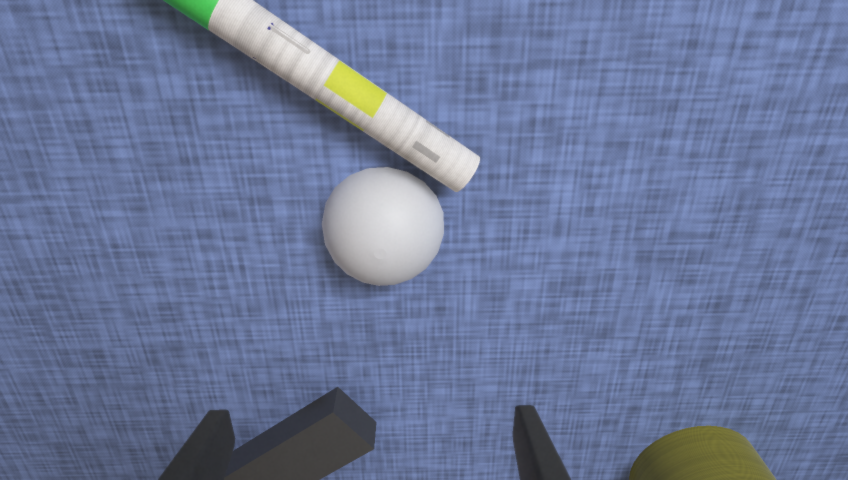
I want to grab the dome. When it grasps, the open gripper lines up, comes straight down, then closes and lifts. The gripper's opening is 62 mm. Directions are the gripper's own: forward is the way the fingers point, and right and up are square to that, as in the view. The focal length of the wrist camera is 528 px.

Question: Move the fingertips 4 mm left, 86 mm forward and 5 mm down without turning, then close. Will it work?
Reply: No

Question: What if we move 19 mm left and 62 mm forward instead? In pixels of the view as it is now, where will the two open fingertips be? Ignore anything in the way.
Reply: [232, 279] and [423, 277]

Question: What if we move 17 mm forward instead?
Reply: [252, 374] and [502, 370]

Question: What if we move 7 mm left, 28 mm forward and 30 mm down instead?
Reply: [254, 426] and [465, 423]
